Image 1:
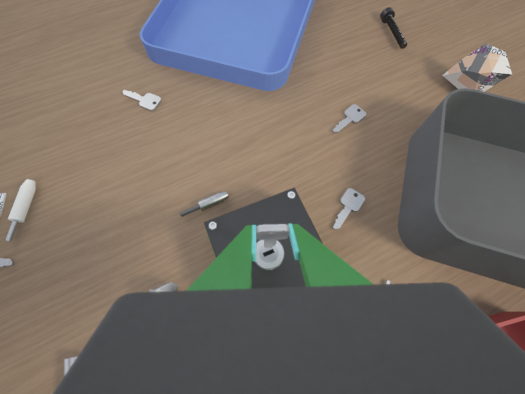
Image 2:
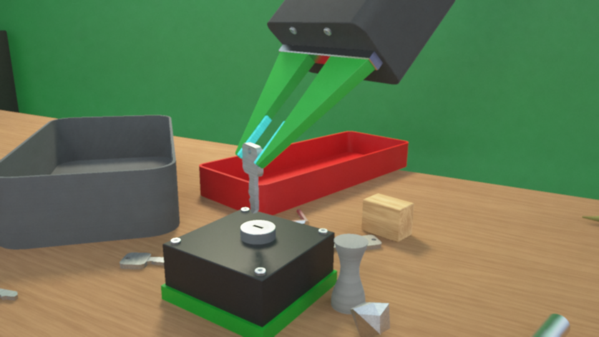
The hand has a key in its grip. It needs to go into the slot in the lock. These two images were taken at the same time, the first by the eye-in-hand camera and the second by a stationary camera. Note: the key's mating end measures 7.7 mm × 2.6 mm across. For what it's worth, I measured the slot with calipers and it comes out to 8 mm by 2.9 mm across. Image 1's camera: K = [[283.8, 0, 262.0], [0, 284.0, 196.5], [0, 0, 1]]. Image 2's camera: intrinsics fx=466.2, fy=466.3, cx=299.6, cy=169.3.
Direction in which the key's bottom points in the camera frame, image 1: [-0.02, 0.39, 0.92]
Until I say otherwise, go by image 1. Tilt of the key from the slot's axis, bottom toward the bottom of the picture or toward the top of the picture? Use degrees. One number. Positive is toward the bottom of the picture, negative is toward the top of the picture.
1
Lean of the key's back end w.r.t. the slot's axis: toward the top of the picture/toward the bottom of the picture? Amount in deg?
Up, 1 degree
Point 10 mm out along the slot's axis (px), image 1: [269, 249]
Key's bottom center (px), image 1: [269, 246]
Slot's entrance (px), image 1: [268, 252]
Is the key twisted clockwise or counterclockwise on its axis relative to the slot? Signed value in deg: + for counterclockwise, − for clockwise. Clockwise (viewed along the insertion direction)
-21
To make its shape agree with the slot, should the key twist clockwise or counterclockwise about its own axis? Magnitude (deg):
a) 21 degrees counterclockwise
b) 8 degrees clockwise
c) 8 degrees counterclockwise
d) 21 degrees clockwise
a
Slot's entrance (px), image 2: [258, 226]
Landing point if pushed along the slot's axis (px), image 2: [254, 227]
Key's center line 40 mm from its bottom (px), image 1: [272, 228]
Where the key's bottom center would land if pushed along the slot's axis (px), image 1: [269, 249]
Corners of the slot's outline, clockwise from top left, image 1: [262, 253], [273, 248], [274, 252], [264, 256]
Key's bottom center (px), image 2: [253, 212]
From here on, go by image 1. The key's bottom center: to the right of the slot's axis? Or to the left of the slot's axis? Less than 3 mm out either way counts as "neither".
neither
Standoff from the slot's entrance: 10 mm
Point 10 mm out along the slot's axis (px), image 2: [257, 211]
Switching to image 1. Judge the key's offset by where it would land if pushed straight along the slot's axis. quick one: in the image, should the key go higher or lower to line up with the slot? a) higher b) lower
b
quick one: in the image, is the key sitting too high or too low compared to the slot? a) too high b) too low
a
